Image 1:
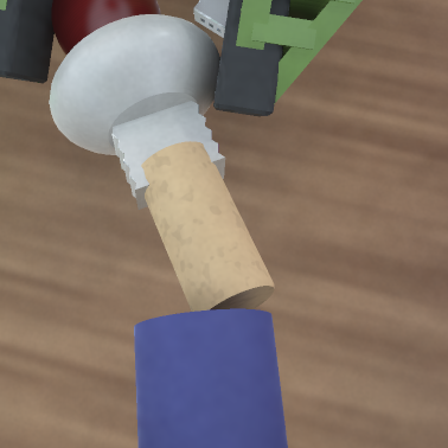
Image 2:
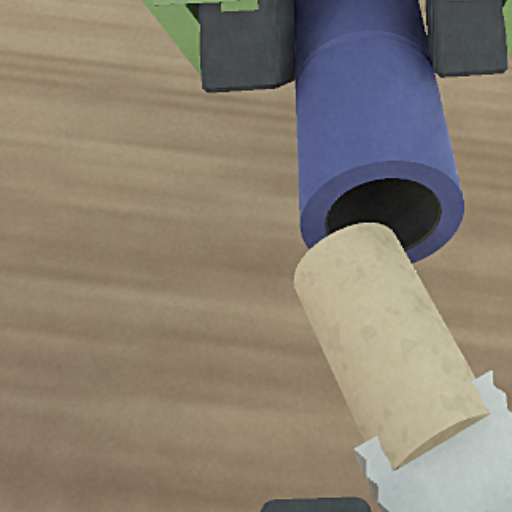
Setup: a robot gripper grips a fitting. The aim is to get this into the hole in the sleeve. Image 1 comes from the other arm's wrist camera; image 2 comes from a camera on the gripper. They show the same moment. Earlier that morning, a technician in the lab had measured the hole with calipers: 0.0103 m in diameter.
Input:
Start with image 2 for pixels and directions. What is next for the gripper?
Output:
Swing the fitting's back end 18° left and 7° closer to the camera, pivoting on its tip. Move the fitting 4 mm right and 3 mm closer to the camera. Then push it straight in.
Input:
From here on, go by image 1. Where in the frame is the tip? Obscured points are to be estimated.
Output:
(236, 306)
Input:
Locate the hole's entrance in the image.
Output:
(203, 321)
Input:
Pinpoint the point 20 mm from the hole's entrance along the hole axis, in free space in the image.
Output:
(190, 154)
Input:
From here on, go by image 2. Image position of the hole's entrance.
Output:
(384, 219)
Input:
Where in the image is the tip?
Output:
(344, 258)
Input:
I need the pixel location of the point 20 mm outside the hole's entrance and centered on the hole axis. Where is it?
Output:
(410, 418)
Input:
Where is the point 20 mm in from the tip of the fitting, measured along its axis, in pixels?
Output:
(442, 451)
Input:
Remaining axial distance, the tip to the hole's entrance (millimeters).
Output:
2 mm
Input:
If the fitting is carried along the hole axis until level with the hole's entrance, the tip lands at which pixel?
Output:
(343, 243)
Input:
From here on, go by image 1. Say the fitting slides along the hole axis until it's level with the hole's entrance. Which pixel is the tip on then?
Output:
(238, 322)
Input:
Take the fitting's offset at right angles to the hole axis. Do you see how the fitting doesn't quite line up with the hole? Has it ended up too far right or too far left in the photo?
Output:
It's ended up too far right.
